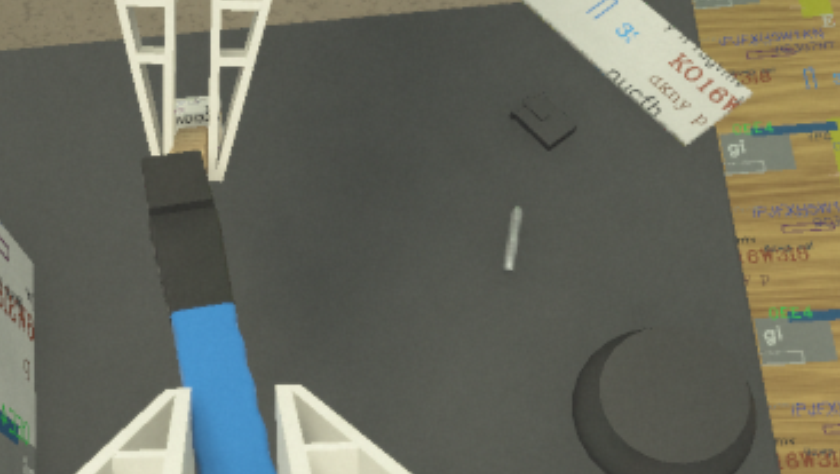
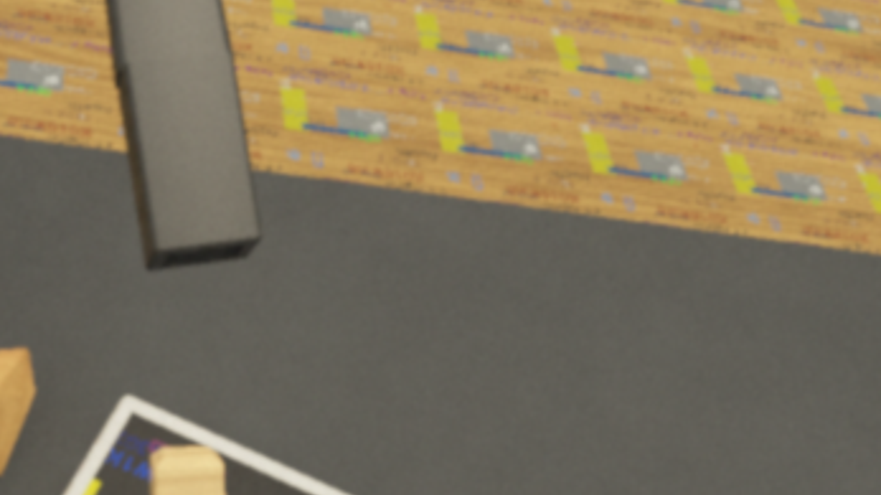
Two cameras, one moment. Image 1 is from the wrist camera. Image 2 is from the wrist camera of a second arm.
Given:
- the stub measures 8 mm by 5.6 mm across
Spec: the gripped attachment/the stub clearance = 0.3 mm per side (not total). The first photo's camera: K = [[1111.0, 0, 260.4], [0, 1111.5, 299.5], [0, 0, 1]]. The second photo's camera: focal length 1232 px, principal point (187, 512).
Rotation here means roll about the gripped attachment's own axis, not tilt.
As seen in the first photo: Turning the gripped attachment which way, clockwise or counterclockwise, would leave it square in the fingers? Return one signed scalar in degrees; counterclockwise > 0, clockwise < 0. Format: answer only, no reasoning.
-4
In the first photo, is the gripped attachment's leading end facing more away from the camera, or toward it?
Away
